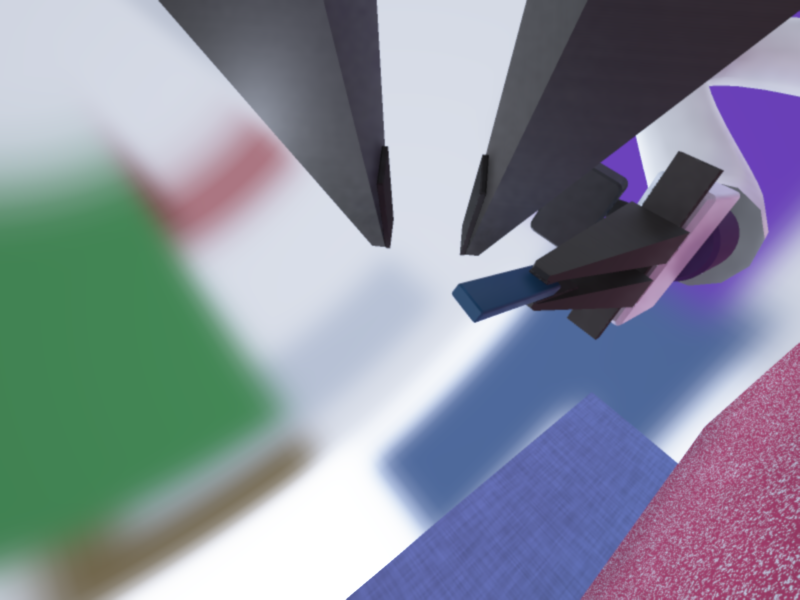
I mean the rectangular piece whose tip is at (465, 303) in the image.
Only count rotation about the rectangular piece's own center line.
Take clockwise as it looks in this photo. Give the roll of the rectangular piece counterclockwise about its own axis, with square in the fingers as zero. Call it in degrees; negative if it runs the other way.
-12.5
